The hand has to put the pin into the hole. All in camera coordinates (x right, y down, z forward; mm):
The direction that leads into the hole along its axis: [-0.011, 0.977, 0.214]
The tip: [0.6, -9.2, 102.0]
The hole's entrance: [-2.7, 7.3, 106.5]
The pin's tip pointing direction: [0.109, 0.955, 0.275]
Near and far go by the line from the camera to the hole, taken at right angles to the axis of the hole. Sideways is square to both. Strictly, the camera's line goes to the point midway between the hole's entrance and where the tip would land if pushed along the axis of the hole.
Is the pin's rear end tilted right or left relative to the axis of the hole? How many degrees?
Left, 7°
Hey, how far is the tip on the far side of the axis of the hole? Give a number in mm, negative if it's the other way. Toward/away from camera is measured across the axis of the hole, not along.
-1
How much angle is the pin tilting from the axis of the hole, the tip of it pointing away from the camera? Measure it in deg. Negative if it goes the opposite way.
4
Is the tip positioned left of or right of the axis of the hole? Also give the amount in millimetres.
Right, 3 mm
